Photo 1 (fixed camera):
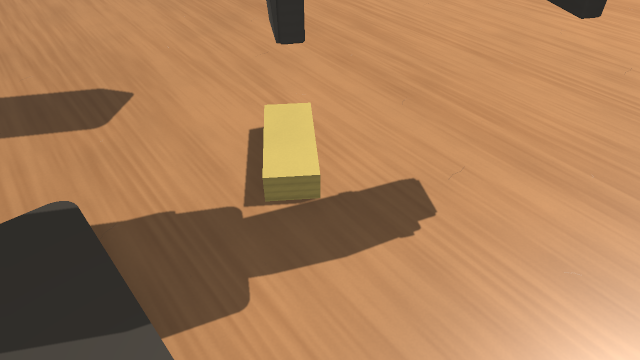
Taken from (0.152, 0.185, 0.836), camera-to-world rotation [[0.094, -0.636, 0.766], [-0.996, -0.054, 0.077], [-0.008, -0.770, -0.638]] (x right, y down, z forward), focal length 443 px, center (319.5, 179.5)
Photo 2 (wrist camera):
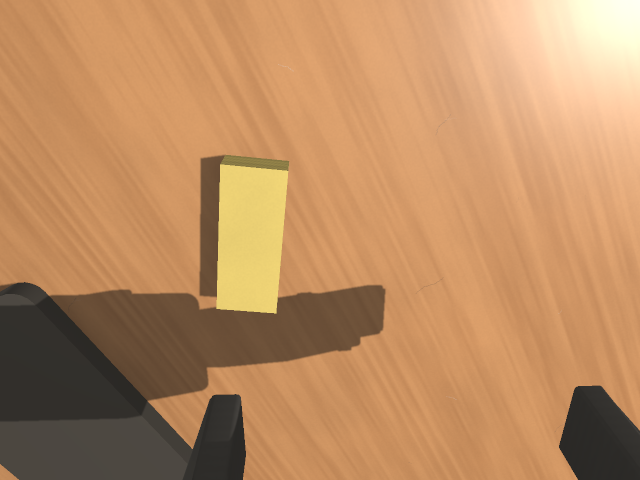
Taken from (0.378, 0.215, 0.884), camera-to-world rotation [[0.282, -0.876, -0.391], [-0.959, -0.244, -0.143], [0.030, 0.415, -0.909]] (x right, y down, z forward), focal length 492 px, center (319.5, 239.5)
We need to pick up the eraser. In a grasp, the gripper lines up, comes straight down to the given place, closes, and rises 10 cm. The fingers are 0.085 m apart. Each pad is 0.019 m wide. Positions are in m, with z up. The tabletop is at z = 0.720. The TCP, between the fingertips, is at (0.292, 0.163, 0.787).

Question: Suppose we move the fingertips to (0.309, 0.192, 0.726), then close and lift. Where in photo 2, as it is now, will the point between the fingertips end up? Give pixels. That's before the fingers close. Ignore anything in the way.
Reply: (311, 241)

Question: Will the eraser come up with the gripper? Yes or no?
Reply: Yes
